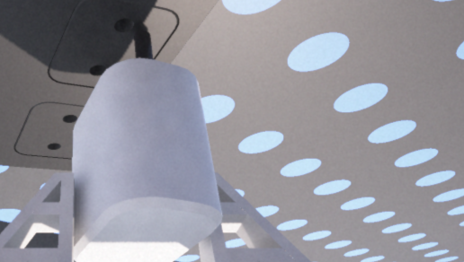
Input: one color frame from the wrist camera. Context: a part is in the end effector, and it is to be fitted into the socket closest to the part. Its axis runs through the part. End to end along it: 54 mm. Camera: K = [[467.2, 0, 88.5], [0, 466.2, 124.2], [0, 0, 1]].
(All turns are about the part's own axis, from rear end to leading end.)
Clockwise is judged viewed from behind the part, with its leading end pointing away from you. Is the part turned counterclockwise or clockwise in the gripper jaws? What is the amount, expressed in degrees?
Clockwise, 19°
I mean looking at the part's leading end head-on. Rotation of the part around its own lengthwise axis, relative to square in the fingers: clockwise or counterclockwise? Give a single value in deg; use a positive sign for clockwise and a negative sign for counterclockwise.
-19
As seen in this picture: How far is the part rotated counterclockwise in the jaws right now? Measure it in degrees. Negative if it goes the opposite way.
-19
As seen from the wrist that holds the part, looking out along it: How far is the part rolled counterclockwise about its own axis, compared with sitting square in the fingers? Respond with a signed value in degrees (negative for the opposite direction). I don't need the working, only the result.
-19
